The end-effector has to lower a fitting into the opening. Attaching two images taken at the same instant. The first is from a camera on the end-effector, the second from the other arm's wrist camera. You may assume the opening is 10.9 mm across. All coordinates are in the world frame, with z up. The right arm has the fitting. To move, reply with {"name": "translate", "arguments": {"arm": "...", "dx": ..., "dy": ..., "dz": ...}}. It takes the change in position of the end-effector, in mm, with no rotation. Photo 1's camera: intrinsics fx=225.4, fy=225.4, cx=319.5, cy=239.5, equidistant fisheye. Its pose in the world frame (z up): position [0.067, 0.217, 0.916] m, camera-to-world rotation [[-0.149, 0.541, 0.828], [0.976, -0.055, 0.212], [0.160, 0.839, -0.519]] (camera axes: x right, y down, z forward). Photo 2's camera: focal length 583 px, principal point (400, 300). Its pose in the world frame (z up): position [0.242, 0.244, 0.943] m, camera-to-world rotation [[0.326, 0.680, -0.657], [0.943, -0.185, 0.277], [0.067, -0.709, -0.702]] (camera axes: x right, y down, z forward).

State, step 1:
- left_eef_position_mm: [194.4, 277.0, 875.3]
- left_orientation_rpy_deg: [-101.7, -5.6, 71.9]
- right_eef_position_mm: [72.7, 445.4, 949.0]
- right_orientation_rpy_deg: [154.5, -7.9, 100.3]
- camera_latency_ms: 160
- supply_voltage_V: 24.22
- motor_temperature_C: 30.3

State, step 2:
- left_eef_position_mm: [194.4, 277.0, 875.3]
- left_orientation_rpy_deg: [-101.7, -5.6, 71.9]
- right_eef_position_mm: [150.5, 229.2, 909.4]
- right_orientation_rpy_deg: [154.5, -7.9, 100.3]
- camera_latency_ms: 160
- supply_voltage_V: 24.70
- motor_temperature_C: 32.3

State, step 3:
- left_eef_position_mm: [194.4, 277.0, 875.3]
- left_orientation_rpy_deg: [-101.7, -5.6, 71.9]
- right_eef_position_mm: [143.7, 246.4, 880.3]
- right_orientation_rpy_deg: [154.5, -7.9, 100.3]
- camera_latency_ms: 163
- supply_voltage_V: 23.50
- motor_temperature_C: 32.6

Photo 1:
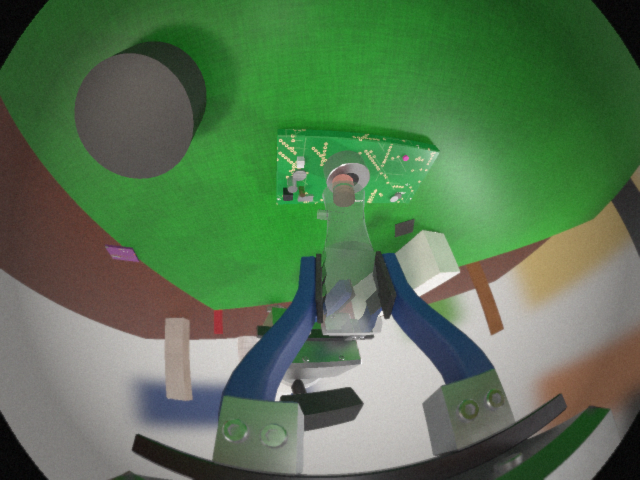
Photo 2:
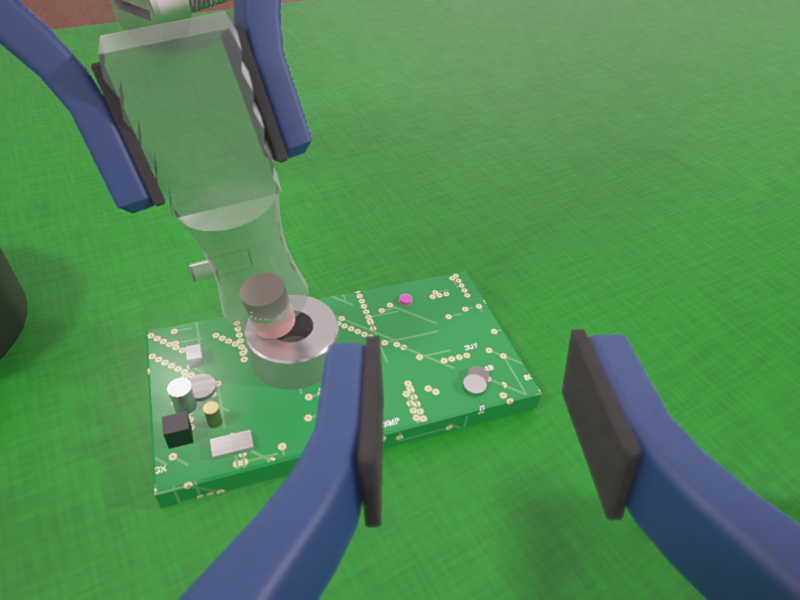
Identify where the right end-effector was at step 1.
[72.7, 445.4, 949.0]
